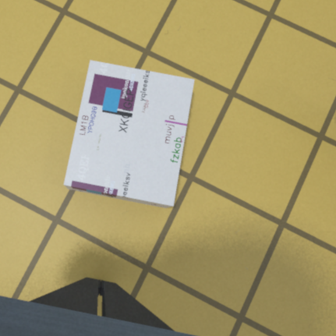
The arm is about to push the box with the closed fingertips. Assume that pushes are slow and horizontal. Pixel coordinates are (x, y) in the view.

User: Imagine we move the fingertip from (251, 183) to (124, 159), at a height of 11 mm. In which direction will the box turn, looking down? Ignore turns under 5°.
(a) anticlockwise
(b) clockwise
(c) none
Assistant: b
